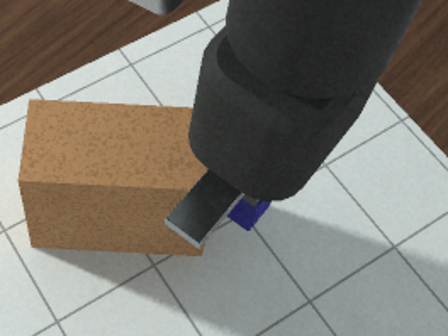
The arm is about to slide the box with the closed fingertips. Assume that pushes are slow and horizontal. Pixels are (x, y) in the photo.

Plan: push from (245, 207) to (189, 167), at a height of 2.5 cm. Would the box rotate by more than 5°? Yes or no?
Yes
